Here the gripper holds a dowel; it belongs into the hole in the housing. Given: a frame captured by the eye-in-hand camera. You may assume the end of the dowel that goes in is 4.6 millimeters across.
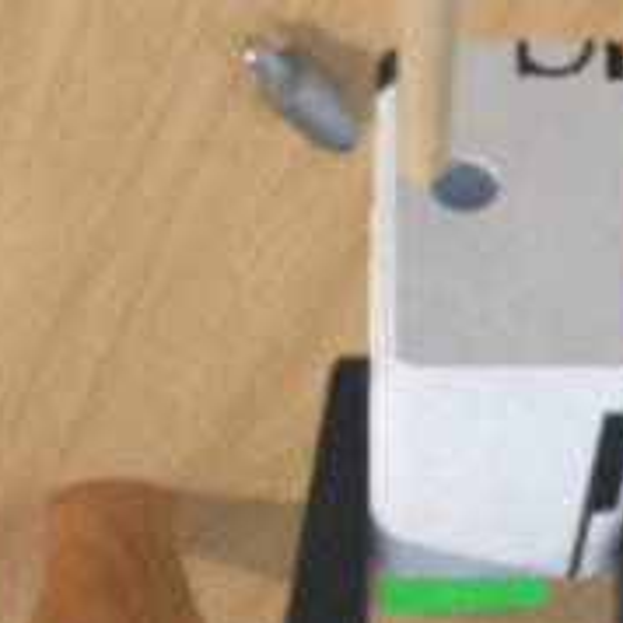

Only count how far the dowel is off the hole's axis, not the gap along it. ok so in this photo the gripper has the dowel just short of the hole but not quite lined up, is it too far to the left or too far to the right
too far to the left

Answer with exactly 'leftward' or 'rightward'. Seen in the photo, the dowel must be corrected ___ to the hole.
rightward

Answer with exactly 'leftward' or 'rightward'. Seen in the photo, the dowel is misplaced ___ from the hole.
leftward

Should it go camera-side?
No.

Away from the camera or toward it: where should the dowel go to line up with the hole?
Away from it

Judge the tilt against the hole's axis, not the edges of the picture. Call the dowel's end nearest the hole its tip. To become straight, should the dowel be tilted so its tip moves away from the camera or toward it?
It should be tilted so its tip moves toward the camera.
